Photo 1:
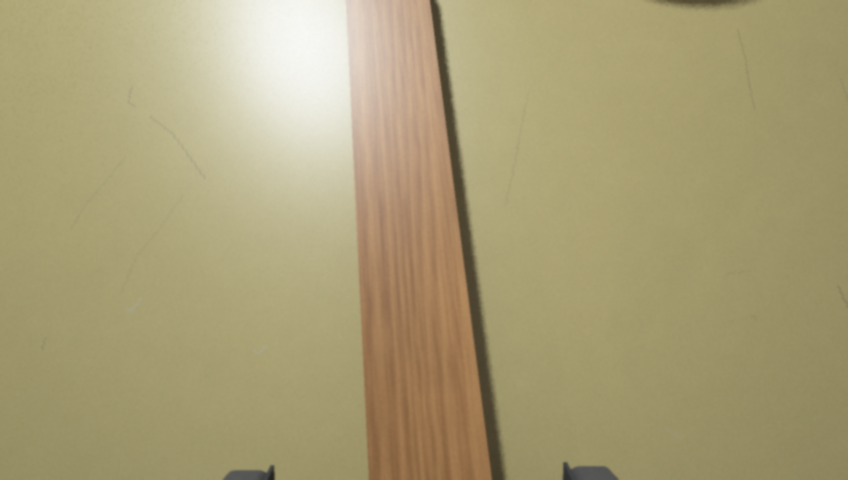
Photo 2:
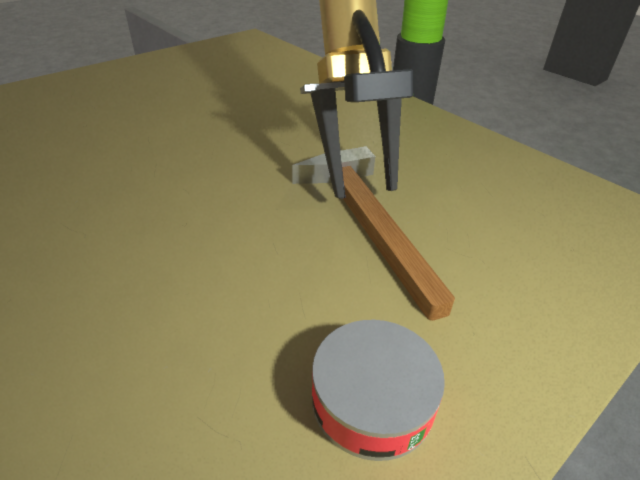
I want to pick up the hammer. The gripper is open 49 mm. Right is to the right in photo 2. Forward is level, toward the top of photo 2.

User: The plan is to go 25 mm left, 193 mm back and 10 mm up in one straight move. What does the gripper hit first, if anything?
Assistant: The can
